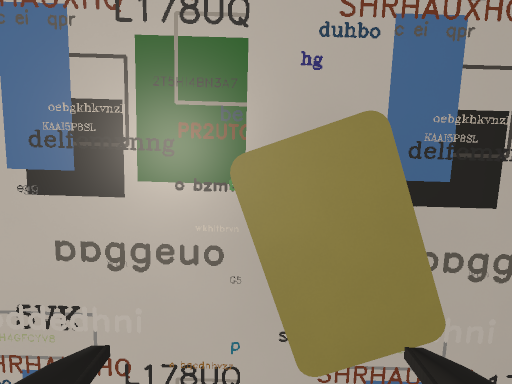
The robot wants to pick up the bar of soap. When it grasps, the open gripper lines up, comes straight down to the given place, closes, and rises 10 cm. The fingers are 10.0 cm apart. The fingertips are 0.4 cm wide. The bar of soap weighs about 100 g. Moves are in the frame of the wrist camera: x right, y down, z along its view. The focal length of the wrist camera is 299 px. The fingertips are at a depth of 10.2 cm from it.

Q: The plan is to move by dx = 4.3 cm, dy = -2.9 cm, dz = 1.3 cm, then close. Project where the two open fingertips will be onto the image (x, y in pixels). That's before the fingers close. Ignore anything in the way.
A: (237, 257) and (497, 259)

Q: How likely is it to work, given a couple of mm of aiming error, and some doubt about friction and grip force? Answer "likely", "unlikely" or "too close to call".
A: likely

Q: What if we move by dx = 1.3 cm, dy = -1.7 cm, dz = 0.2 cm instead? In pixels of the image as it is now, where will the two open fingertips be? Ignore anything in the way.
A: (150, 298) and (438, 300)
